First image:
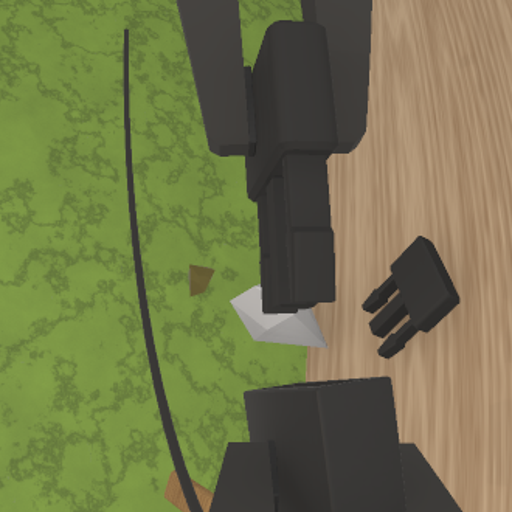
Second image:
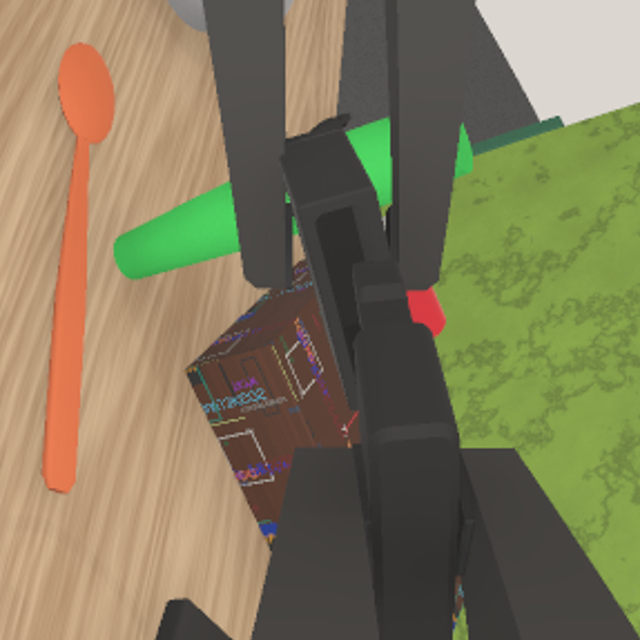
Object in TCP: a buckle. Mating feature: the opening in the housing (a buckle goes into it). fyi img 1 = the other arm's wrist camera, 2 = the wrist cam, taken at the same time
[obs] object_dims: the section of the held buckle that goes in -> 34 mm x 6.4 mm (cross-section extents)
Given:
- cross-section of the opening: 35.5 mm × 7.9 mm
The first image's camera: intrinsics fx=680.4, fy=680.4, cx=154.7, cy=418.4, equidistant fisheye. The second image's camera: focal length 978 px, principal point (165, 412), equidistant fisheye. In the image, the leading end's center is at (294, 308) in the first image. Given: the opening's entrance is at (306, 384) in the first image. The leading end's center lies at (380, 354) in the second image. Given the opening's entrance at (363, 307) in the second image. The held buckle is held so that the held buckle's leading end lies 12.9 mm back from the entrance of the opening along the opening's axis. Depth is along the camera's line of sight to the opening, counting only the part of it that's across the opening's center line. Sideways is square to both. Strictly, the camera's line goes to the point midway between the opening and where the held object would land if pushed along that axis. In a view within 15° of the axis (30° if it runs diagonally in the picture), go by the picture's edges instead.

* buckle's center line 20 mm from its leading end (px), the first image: (288, 192)
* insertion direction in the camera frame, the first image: [0.15, 0.99, 0.05]
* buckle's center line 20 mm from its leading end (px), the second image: (395, 438)
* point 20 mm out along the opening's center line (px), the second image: (391, 382)
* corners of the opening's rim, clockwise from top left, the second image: (312, 216), (364, 202), (405, 388), (360, 400)
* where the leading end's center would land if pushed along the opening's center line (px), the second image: (362, 308)
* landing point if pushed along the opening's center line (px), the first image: (306, 384)
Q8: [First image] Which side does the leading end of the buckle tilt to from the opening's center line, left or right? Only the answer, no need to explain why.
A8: left
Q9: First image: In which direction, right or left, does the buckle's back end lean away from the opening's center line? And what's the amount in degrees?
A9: right, 7°
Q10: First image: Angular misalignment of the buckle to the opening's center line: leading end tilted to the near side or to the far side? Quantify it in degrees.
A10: far side, 1°
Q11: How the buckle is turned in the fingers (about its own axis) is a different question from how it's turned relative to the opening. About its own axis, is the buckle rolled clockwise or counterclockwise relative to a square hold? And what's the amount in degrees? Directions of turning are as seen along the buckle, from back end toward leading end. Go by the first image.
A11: counterclockwise, 6°
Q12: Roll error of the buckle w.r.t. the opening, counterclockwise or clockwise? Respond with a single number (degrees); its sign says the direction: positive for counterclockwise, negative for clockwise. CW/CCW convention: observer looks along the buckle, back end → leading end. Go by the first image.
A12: -8
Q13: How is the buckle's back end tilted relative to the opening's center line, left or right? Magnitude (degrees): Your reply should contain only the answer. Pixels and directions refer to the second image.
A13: left, 6°
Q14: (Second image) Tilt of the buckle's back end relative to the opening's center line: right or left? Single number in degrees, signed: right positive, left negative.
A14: -6
